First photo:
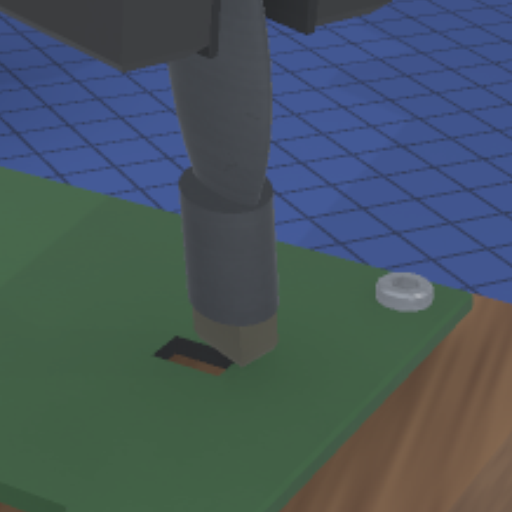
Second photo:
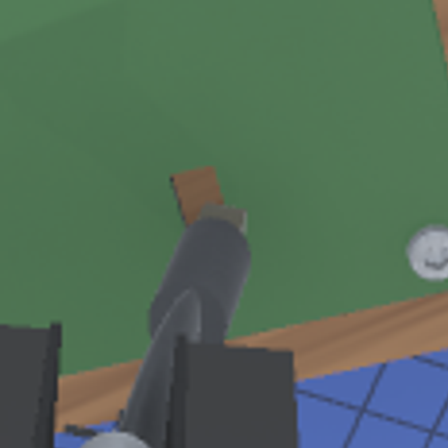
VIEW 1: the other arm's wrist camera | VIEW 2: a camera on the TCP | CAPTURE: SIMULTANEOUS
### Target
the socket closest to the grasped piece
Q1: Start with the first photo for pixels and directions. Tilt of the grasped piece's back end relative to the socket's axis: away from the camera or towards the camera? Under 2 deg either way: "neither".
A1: Towards

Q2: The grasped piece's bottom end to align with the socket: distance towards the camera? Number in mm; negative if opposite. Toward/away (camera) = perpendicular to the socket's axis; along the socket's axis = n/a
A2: 0.0

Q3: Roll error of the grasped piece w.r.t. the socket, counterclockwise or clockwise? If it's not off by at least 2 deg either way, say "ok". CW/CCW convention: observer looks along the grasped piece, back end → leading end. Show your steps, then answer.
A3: Across its leading end, its midline runs from [220, 352] to [251, 334]
Matched to the socket, that would run from [226, 355] to [245, 331]
So it's rolled about 21° clockwise
Final answer: Clockwise

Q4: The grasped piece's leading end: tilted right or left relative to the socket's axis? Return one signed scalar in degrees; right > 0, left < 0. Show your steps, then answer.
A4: Leading end at [236, 343]
30 mm back along its center line: [217, 74]
If it were straight, that would be at [249, 49]
The difference has a component of 30.6 px left
At about 11.15 px/mm, that's 30.6 / 11.15 = 2.7 mm
Its back end leans asin(2.7 / 30) = 5° that way, so its leading end points right
Final answer: 5
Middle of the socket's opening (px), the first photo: [196, 355]
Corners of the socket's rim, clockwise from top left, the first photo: [151, 355], [176, 335], [242, 355], [218, 376]
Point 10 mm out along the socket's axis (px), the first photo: [200, 261]
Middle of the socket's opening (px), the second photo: [200, 200]
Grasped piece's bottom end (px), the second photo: [223, 231]
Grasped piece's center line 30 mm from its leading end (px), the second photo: [159, 395]
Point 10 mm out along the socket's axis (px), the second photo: [198, 245]
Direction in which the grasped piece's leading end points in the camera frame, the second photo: [0.24, -0.51, 0.82]
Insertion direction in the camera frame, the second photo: [0.06, -0.48, 0.88]
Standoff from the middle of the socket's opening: 1.5 mm
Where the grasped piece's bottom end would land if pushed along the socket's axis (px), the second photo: [224, 224]
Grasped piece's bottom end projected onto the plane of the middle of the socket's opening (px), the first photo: [235, 357]

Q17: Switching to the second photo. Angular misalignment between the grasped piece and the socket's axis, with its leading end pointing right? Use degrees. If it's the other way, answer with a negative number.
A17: 11
